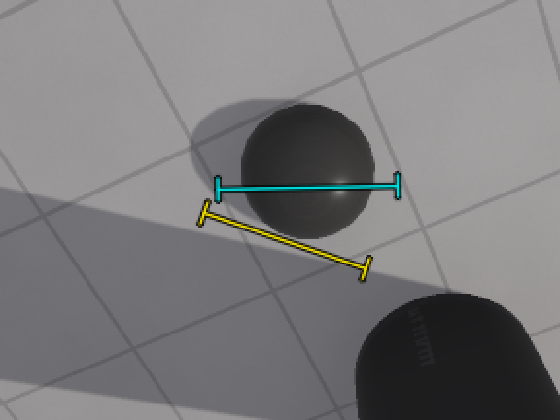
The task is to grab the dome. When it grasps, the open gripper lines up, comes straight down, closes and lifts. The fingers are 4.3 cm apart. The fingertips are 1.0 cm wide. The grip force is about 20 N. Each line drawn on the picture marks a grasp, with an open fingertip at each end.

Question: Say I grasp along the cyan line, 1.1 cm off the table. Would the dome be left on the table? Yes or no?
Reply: Yes
